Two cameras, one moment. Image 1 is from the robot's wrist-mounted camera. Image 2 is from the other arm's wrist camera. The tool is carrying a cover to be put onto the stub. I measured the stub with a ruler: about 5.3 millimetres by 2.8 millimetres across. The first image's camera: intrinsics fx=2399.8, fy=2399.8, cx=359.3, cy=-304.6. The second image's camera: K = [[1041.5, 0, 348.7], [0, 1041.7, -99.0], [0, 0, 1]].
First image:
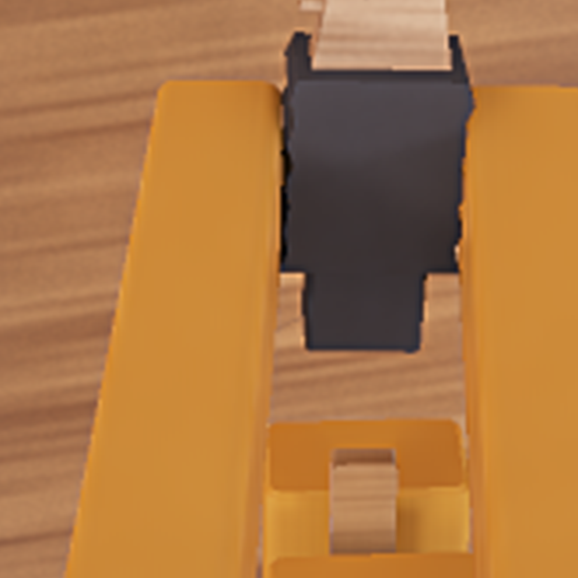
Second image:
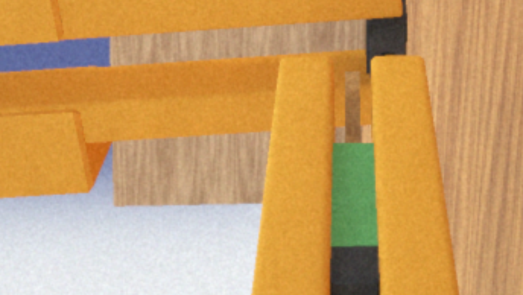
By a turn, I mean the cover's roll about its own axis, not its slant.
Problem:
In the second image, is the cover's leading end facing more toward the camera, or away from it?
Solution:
Toward

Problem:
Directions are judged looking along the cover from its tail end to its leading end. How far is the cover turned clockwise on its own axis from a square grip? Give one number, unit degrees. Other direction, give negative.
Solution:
-4.9

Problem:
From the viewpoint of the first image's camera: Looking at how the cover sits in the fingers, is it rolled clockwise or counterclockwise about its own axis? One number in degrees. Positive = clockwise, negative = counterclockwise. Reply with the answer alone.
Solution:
-4.9
